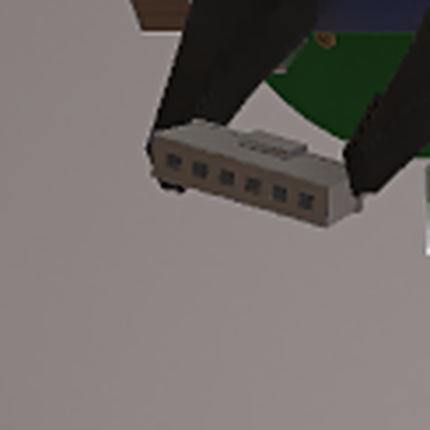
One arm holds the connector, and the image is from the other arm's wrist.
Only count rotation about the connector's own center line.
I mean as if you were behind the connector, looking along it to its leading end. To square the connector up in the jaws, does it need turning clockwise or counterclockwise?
Clockwise

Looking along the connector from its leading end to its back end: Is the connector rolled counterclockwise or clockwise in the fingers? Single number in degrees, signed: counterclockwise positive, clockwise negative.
-15
